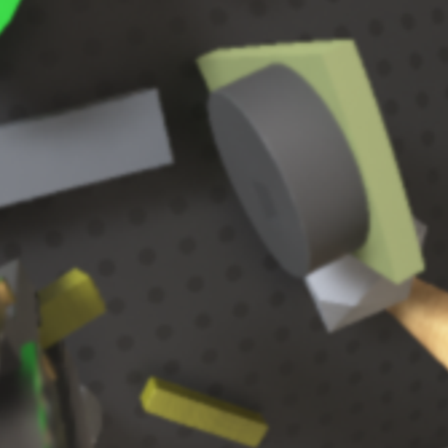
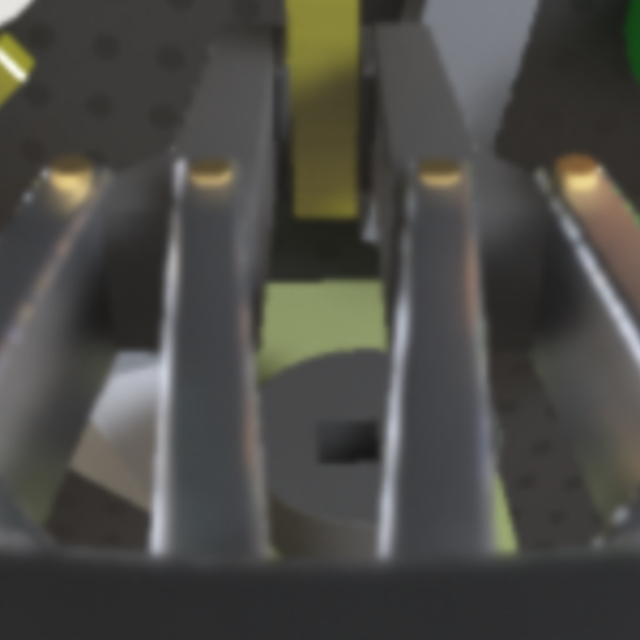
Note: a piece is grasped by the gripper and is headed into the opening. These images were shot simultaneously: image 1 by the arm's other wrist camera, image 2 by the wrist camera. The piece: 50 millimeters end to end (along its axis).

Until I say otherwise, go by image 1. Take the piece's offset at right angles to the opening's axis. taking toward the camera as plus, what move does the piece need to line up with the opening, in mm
+11.4 mm
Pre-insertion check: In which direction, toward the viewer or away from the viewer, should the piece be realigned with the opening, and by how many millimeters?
Toward the viewer, 11.4 mm
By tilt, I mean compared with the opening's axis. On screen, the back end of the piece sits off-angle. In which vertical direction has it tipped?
Down
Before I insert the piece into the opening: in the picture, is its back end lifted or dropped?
Dropped
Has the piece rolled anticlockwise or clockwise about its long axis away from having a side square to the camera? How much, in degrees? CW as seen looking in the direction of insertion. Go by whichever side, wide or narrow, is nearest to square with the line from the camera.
Hard to tell from this view: probably between 27° clockwise and 4° anticlockwise. A closer look or another angle would help.
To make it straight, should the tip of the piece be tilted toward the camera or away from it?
The tip should be tilted 14° toward the camera.
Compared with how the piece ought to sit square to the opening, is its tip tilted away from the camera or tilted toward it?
Away from the camera
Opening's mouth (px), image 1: (267, 204)
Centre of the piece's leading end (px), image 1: (92, 288)
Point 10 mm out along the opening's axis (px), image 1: (229, 223)
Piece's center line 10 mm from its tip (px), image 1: (58, 309)
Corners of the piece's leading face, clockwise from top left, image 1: (79, 269), (91, 277), (106, 306), (94, 298)
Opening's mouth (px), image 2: (347, 441)
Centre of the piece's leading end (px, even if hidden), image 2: (325, 197)
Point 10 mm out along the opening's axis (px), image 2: (348, 400)
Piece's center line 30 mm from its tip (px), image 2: (323, 53)
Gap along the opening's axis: 45.1 mm
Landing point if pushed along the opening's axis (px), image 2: (325, 402)
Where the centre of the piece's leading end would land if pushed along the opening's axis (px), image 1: (256, 208)
